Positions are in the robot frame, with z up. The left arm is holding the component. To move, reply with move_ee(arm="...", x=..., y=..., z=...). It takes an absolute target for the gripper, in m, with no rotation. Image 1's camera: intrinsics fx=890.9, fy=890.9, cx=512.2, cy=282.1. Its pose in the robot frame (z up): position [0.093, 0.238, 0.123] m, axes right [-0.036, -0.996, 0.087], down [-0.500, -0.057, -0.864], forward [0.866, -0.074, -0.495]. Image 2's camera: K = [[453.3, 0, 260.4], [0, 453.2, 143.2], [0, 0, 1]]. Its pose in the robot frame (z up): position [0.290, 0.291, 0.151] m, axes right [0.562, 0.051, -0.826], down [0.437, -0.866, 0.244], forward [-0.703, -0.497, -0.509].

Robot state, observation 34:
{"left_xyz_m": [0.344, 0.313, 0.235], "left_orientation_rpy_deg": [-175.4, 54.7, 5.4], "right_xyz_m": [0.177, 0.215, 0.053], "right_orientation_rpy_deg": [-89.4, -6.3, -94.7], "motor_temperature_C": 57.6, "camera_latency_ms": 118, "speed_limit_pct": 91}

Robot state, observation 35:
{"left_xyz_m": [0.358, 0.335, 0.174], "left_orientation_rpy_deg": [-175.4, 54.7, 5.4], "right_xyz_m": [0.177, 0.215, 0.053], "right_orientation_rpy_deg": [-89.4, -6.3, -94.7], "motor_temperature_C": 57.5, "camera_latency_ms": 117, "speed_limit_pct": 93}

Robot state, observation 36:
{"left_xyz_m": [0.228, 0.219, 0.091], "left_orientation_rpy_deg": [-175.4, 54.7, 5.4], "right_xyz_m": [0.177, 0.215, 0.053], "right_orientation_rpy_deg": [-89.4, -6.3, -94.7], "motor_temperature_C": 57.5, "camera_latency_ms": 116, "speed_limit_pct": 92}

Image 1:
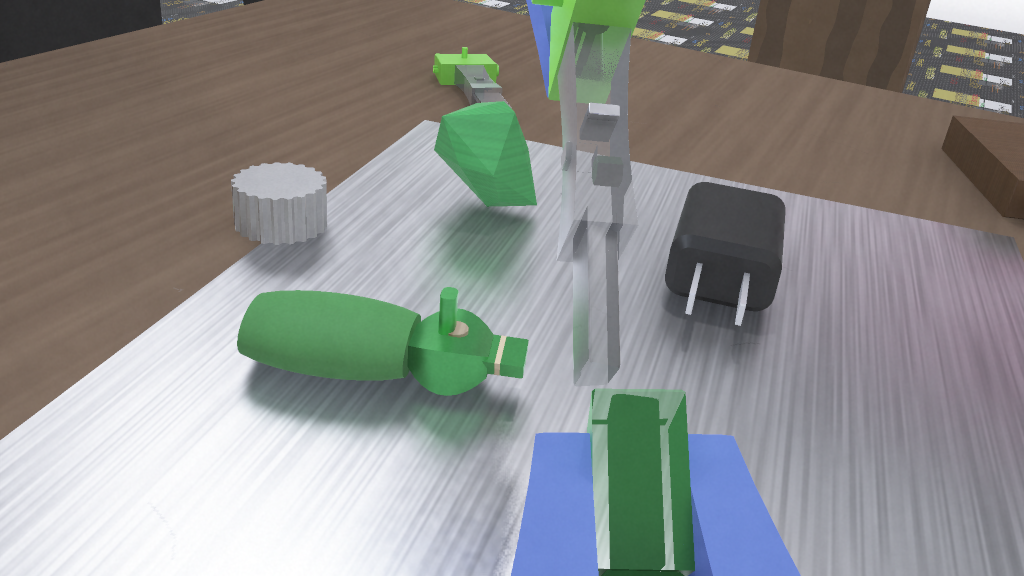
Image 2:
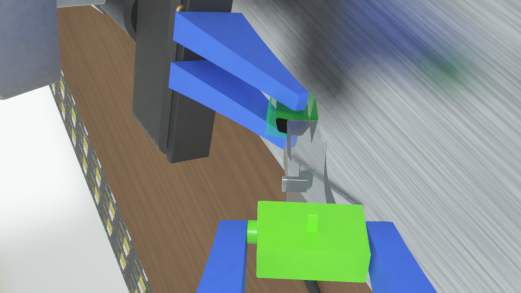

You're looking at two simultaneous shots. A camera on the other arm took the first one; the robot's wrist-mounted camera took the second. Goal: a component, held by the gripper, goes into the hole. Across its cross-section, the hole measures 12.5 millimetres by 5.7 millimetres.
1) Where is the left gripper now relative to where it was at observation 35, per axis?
[-0.130, -0.116, -0.083]
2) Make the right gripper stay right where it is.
move_ee(arm="right", x=0.177, y=0.215, z=0.053)
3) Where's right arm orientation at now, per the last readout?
[-89.4, -6.3, -94.7]
